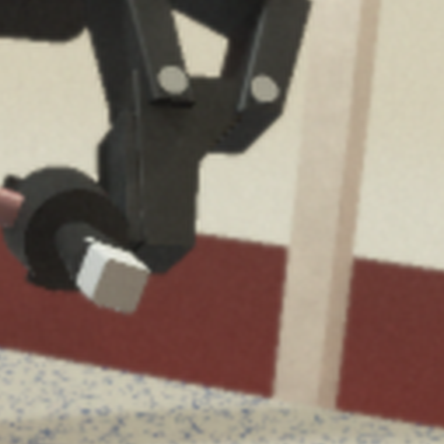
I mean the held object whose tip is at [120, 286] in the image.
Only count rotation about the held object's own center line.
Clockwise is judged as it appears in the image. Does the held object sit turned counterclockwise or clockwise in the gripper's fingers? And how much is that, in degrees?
clockwise, 15°

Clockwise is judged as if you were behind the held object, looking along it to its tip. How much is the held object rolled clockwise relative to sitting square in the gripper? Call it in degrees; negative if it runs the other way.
-15
